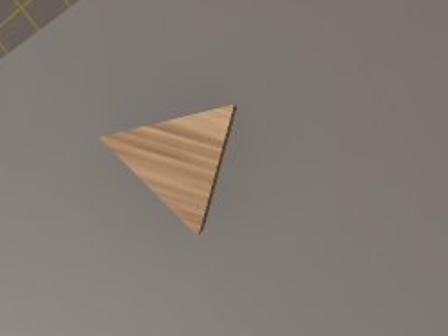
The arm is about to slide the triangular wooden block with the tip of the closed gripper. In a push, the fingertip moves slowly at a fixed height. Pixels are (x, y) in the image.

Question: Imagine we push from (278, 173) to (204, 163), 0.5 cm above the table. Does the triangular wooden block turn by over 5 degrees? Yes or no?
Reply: No
